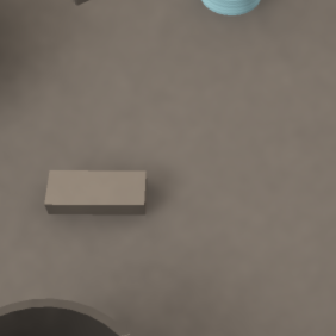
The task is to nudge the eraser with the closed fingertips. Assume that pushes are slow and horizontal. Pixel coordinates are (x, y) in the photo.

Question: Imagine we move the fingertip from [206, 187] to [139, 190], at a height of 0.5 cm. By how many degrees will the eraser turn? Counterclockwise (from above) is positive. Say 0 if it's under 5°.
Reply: 0
